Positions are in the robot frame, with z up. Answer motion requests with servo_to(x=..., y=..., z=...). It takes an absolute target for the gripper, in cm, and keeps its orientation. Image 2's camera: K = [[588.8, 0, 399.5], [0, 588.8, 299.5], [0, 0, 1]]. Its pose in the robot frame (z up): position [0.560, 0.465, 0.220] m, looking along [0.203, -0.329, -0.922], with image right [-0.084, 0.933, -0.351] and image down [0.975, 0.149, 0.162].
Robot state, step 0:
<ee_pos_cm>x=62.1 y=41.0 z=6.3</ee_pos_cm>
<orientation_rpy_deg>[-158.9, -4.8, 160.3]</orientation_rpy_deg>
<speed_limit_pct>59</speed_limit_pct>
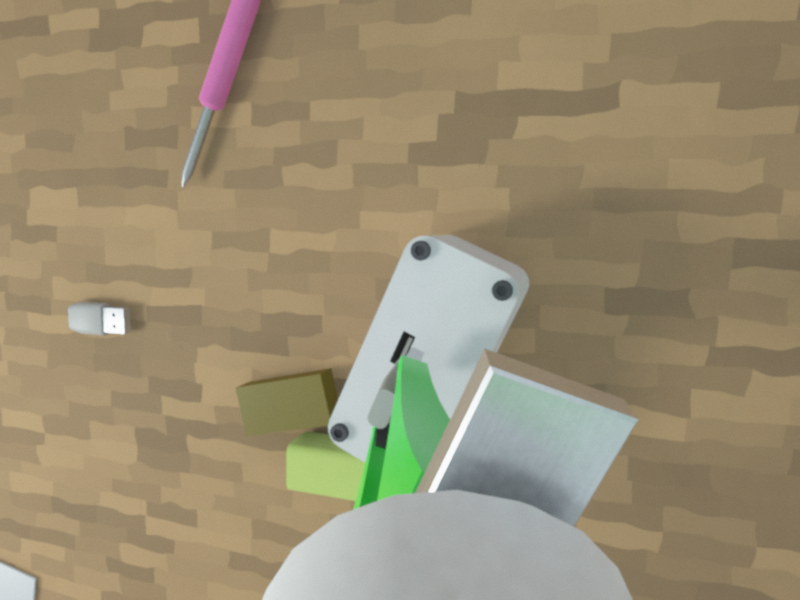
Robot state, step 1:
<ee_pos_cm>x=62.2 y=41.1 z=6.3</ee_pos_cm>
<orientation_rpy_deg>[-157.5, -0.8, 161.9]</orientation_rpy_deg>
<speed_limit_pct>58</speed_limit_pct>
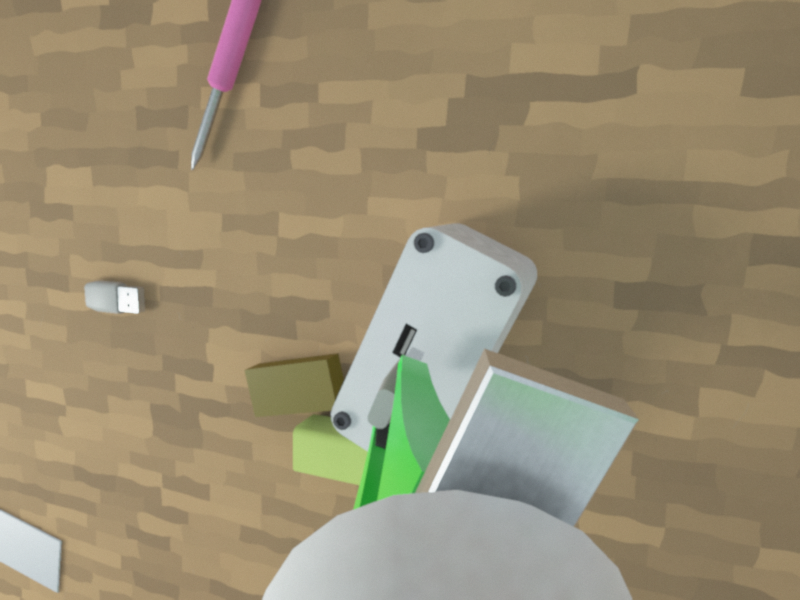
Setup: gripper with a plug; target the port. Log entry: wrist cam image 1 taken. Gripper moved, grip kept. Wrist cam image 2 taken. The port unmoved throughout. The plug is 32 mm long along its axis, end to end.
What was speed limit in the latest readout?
58%
